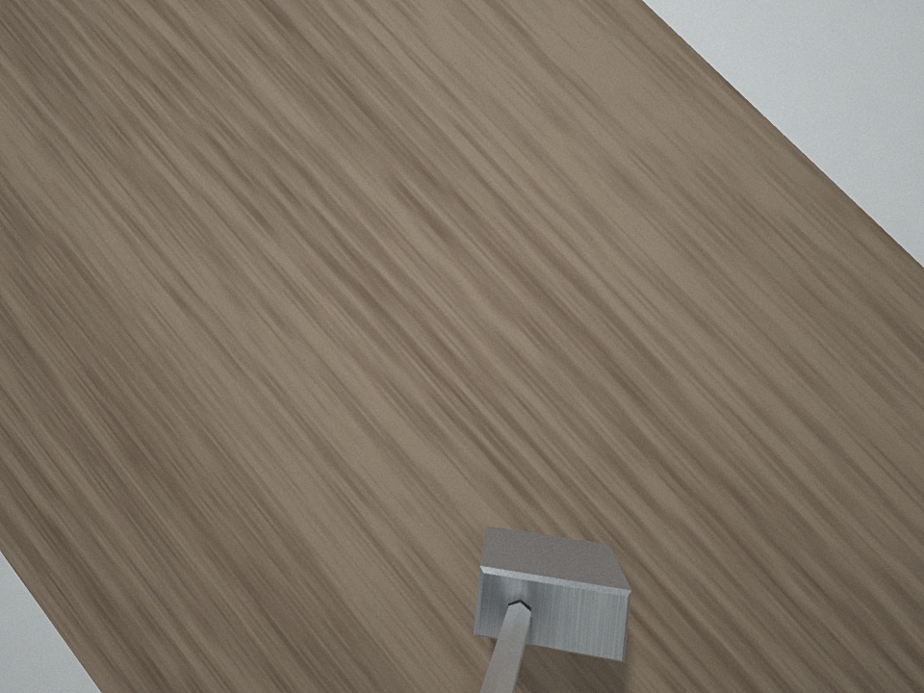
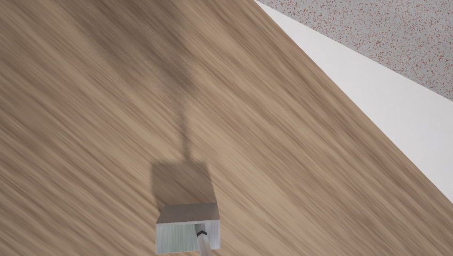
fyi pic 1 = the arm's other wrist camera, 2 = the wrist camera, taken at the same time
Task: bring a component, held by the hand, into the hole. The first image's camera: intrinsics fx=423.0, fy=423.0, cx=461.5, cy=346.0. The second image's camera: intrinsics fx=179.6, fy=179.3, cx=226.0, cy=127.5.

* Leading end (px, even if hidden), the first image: x=519, y=614
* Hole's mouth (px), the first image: x=519, y=612
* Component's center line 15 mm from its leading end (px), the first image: x=509, y=648
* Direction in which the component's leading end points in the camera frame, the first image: [0.29, 0.03, 0.96]
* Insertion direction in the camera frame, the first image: [0.12, 0.01, 0.99]
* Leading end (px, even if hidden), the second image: x=201, y=238
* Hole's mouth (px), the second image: x=201, y=235
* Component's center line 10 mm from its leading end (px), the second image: x=204, y=247
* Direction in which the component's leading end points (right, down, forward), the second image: [-0.29, 0.00, 0.96]
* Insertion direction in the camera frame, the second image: [-0.12, 0.00, 0.99]
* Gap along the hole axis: 1.9 mm
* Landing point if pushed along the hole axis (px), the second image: x=201, y=236
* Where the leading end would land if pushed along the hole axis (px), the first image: x=519, y=610
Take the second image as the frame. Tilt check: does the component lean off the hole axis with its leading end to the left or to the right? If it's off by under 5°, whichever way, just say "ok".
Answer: Left
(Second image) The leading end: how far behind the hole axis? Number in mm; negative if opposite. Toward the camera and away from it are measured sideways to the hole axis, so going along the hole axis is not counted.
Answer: 0.6
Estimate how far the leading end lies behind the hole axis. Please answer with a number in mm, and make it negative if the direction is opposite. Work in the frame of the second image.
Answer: 0.6
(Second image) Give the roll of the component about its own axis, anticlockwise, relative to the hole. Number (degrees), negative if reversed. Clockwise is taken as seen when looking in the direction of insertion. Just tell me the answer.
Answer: 0
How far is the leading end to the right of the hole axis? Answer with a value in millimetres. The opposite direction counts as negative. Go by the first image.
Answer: 0.1
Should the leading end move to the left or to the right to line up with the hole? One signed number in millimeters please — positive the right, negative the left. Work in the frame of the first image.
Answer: -0.1
